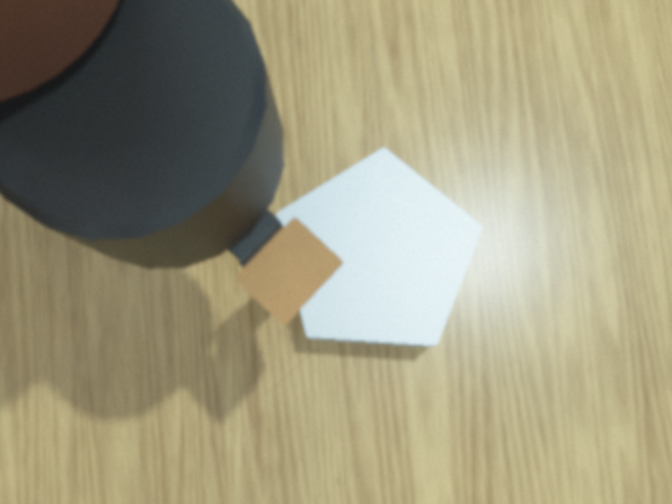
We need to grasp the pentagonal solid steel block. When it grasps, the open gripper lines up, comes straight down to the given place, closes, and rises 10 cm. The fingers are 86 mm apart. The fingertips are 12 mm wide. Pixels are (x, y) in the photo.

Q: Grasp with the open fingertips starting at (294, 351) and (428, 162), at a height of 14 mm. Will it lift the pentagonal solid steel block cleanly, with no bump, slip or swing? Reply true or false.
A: true
